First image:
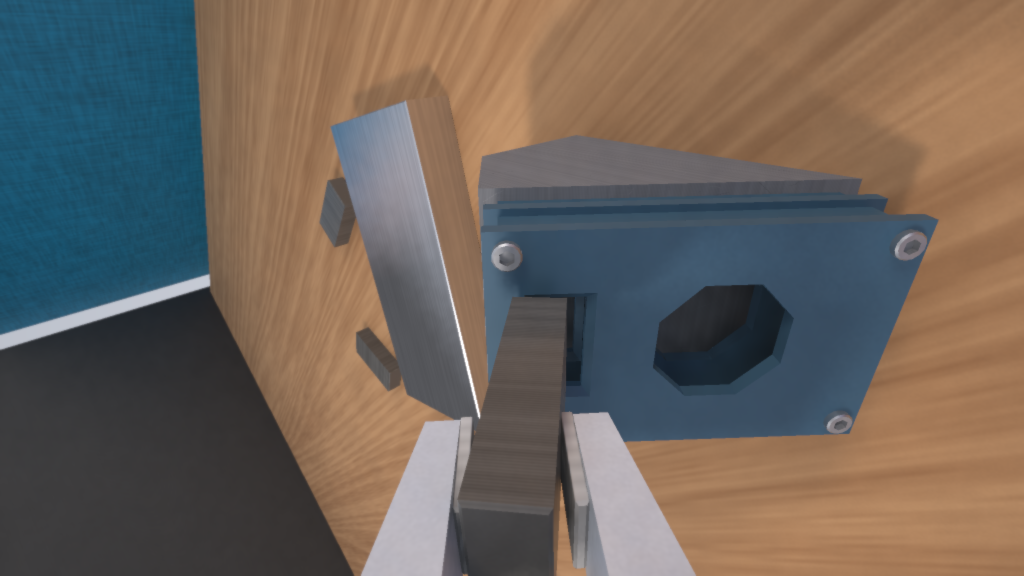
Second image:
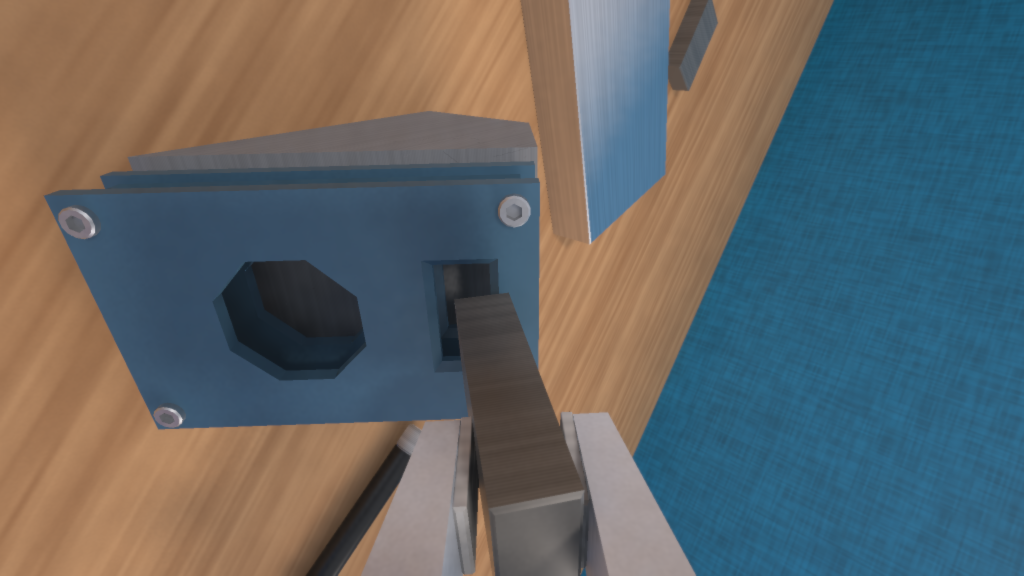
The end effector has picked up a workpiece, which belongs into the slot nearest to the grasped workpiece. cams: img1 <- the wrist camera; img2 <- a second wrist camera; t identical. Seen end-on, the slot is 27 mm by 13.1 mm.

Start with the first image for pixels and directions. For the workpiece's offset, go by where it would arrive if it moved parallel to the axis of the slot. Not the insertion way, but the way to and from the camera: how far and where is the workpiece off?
5 mm too close to the camera
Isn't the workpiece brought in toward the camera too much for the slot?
Yes
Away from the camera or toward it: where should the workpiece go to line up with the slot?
Away from it
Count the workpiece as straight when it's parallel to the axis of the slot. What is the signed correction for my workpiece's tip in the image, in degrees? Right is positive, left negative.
-9.0°
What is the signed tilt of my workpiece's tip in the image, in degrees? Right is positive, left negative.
9.0°
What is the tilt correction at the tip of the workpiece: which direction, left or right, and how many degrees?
Left, 9.0°
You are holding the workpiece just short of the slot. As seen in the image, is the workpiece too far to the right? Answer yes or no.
No
